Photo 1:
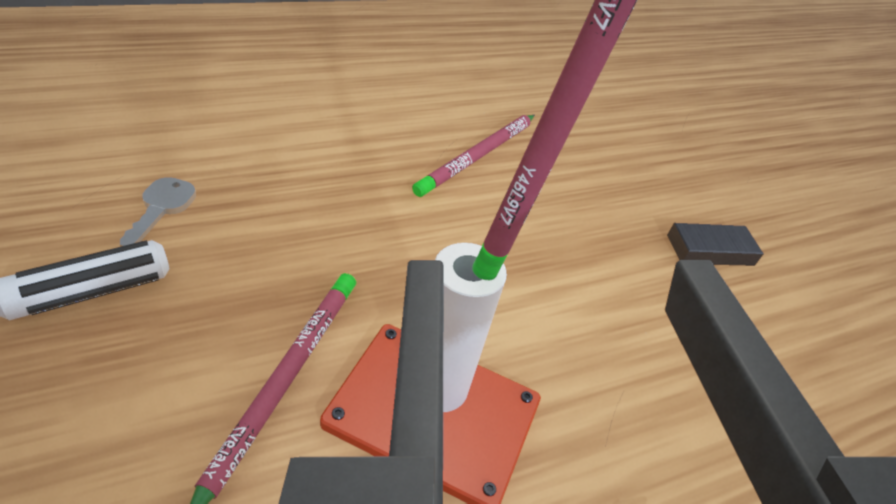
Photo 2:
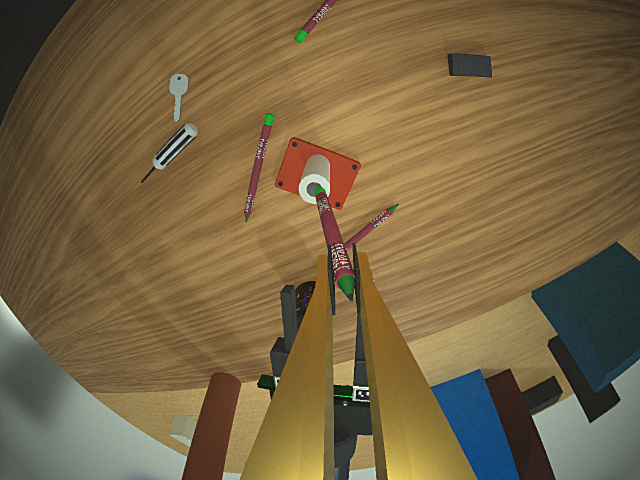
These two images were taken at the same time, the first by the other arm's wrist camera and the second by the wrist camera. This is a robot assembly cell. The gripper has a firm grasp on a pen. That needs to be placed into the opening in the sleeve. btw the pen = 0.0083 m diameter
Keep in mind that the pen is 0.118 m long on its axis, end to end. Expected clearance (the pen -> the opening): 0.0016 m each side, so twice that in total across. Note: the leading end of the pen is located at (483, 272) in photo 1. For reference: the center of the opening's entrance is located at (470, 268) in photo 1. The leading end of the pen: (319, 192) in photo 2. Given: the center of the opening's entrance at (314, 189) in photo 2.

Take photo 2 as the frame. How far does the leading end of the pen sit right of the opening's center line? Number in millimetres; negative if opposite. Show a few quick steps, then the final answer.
Leading end at (319, 192), opening at (314, 189)
Gap along the axis ≈ 0.5 mm
Pushed straight in, it lands at (319, 191)
Its miss has a component of 5.9 px right
Scale that way ≈ 1.37 px/mm
Offset = 5.9 / 1.37 = 4.3 mm
Final answer: 4.3

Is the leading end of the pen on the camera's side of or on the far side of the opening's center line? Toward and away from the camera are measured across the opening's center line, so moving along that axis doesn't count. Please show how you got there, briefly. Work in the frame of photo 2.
Photo 2: leading end at (319, 192), opening at (314, 189)
Photo 1: leading end at (483, 272), opening at (470, 268)
Let g be the gap along the axis, d the offset away from photo 2's camera, and s the offset to the right in photo 2
s ≈ 4.3 mm
In photo 2 it looks 1.2 mm out along the axis: 0.33 g + 0.94 d - 0.03 s = 1.2
In photo 1 it looks -0.4 mm out along the axis: 0.7 g - 0.71 d + 0.03 s = -0.4
Solving: g = 0.5 mm, d = 1.2 mm
Final answer: far side

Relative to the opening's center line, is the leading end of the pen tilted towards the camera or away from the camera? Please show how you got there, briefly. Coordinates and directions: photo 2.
Leading end at (319, 192)
50 mm back along its center line: (328, 220)
If it were straight, that would be at (317, 221)
The difference has a component of 2.1 px towards the camera
At about 1.59 px/mm, that's 2.1 / 1.59 = 1.3 mm
Its rear end leans asin(1.3 / 50) = 1° that way, so its leading end points away from the camera
Final answer: away

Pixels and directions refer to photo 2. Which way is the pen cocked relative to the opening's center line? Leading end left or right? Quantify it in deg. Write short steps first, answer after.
Leading end at (319, 192)
50 mm back along its center line: (328, 220)
If it were straight, that would be at (317, 221)
The difference has a component of 11.0 px right
At about 1.77 px/mm, that's 11.0 / 1.77 = 6.2 mm
Its rear end leans asin(6.2 / 50) = 7° that way, so its leading end points left
Final answer: left, 7°
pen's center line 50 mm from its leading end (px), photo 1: (545, 144)
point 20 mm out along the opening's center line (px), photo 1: (483, 221)
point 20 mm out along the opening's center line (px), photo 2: (312, 199)
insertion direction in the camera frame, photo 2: [0.01, -0.49, 0.87]
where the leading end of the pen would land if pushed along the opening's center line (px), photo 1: (483, 273)

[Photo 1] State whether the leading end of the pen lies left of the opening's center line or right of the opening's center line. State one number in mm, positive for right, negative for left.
4.4

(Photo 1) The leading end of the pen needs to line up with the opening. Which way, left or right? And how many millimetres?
left, 4.4 mm
